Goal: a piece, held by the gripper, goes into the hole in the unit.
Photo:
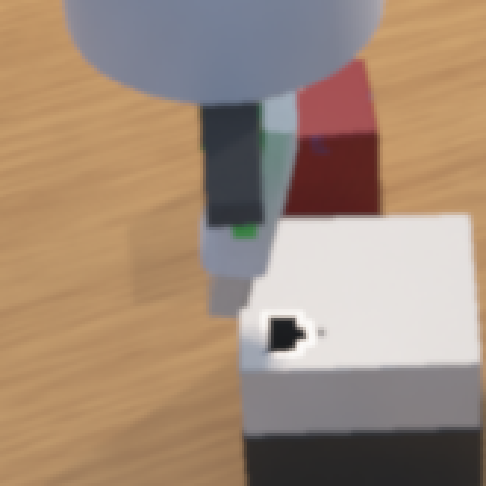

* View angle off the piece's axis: 47°
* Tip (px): (222, 300)
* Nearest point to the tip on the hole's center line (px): (280, 294)
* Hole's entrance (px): (282, 334)
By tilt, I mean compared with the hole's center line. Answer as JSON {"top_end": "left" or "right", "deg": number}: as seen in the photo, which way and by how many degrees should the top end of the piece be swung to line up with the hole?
{"top_end": "left", "deg": 12}
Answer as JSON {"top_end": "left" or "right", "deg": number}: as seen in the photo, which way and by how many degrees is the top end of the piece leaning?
{"top_end": "right", "deg": 12}
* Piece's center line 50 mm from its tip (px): (260, 124)
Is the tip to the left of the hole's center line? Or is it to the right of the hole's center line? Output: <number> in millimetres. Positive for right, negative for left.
-12.5
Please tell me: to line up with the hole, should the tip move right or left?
Right
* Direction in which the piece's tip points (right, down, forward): [-0.25, 0.67, 0.70]
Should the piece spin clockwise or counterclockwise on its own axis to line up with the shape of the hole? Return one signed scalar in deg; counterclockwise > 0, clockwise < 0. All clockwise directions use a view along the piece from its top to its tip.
-2
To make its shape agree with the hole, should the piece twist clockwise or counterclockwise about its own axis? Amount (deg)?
Clockwise, 2°
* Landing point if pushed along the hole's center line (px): (226, 339)
